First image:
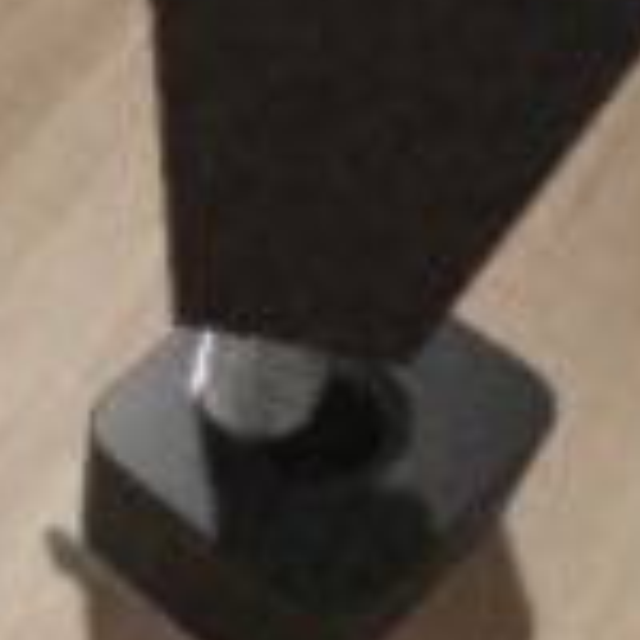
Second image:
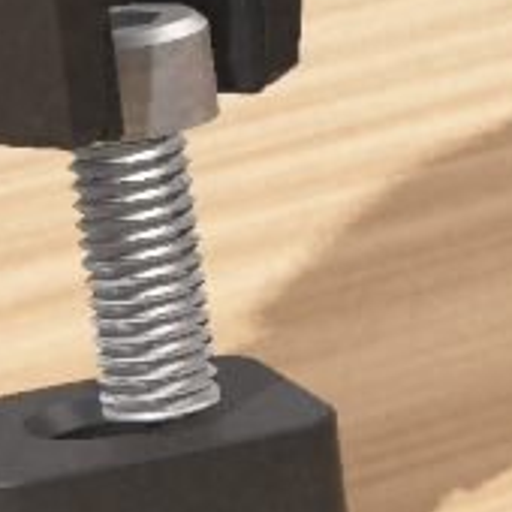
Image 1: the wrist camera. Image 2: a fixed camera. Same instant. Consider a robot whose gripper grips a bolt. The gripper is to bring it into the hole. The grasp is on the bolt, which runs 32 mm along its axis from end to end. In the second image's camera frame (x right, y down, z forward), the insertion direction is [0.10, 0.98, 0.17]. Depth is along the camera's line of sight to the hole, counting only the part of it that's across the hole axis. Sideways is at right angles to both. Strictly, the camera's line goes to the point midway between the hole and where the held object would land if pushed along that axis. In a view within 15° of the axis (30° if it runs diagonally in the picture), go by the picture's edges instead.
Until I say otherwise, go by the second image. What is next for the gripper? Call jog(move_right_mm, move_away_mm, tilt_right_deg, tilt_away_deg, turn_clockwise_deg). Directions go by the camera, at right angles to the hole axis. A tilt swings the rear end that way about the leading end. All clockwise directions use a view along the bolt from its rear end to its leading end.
jog(-4.5, 4.2, 1, 0, 0)

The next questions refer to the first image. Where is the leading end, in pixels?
(254, 391)

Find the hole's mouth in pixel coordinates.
(327, 412)

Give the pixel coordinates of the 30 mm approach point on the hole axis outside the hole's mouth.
(406, 179)

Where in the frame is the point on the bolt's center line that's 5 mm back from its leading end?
(264, 358)

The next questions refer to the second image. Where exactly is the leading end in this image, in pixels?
(162, 408)

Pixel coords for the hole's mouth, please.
(107, 416)

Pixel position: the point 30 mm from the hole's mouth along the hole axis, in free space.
(63, 56)

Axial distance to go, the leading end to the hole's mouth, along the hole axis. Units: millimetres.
1.1 mm

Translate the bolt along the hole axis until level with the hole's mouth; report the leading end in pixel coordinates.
(163, 421)

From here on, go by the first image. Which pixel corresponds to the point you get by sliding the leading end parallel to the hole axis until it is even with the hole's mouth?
(252, 398)
